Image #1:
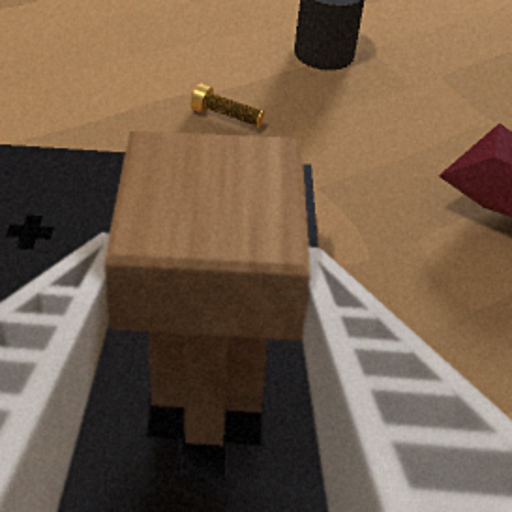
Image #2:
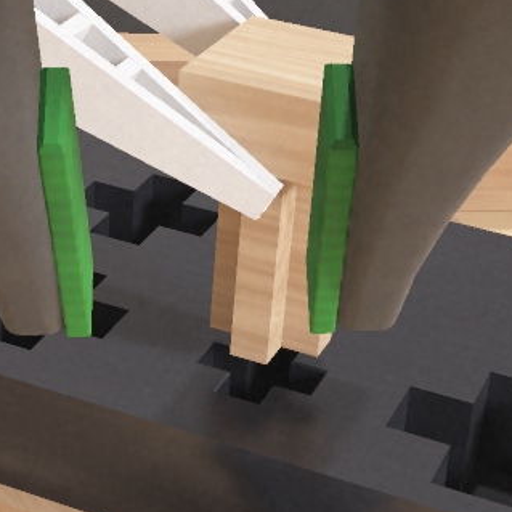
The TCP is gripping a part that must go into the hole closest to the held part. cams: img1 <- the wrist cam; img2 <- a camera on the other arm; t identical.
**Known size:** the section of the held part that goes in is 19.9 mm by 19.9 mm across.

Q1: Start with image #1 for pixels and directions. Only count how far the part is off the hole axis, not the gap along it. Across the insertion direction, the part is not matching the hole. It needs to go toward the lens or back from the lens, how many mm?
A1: Toward the lens, 1.2 mm.
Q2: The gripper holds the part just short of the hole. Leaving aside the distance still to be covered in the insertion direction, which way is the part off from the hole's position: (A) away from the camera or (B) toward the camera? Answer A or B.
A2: A
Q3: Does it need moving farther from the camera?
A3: No.
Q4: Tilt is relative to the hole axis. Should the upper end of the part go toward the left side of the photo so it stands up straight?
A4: No
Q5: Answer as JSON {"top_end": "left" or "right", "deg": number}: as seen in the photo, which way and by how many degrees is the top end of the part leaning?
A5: {"top_end": "left", "deg": 2}
